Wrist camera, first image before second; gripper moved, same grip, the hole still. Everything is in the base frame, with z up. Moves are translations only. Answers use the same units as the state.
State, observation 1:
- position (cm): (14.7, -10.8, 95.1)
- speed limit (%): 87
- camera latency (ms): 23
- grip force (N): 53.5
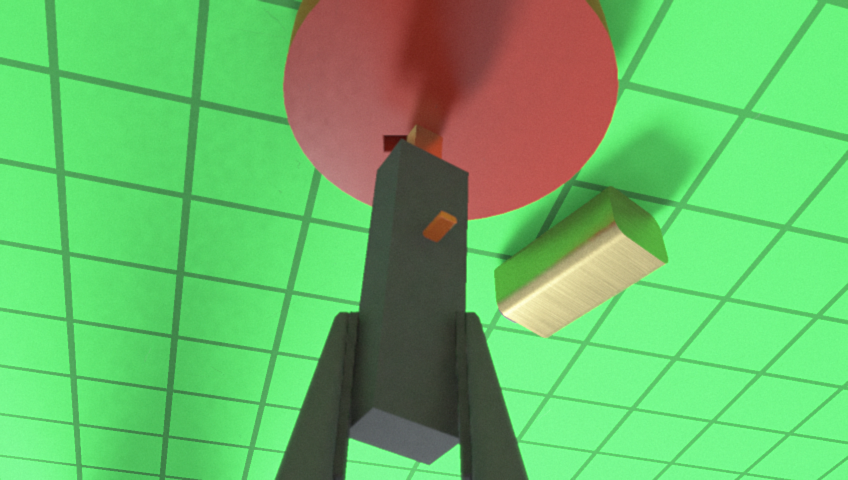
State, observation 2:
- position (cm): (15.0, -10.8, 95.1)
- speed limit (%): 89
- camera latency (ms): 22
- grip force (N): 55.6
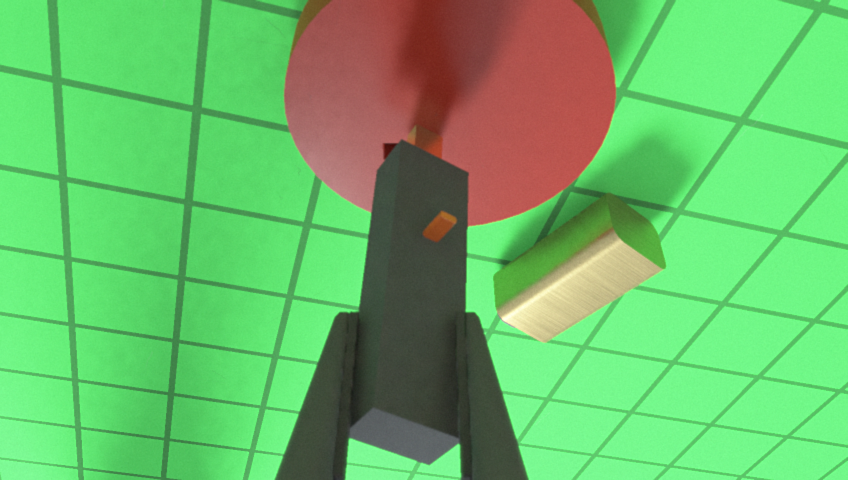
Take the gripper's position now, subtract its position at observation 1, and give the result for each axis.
(0.3, 0.0, 0.0)

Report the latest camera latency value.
22 ms
